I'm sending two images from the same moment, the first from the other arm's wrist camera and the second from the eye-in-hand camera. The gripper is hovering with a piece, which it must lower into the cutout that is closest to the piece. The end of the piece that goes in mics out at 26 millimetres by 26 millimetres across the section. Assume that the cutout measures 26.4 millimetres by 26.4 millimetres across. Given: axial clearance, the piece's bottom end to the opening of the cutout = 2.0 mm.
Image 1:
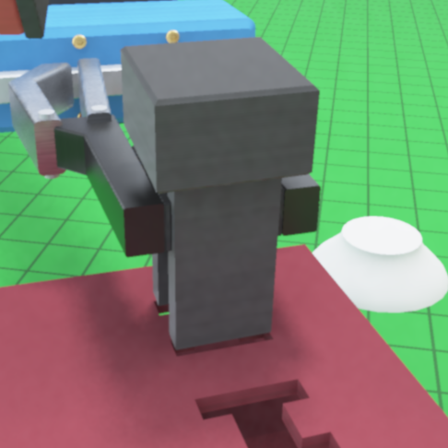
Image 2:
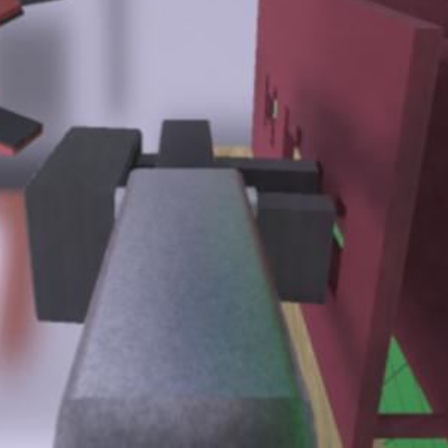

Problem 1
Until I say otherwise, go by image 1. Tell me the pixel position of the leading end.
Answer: (210, 311)
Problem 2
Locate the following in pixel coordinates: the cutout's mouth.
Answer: (211, 319)
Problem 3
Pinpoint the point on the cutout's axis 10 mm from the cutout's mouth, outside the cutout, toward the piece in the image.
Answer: (212, 288)
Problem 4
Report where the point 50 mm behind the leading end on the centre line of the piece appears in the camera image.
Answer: (213, 145)
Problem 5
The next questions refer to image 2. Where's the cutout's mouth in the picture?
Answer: (325, 225)
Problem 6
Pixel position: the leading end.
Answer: (318, 227)
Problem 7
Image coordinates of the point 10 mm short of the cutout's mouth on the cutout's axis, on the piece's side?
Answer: (287, 225)
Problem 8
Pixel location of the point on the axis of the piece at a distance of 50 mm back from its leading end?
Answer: (128, 218)
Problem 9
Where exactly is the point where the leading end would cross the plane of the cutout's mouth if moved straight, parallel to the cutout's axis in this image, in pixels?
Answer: (326, 227)
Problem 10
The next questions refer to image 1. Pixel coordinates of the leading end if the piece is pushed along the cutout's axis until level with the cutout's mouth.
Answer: (210, 317)
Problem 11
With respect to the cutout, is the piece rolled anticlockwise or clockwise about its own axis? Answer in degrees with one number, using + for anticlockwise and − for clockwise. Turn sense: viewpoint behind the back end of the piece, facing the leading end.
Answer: 0.0
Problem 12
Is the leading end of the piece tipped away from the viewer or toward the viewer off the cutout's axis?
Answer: away
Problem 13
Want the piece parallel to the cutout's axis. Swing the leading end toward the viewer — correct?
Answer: yes
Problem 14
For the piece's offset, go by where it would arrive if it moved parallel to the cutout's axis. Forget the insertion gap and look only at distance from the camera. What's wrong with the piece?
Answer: Too far from the camera.
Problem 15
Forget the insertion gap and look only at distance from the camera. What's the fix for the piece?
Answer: Move it toward the camera.
